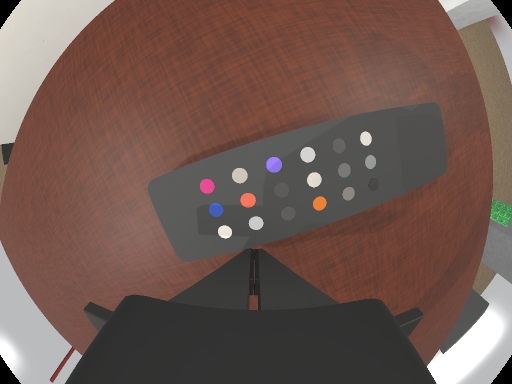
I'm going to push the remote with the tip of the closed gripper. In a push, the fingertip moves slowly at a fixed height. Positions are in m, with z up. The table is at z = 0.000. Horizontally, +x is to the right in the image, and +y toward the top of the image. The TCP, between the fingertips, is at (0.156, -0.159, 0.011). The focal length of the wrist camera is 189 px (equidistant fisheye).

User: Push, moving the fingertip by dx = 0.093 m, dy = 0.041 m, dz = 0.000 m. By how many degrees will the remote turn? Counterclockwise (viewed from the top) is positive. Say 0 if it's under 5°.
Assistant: 0
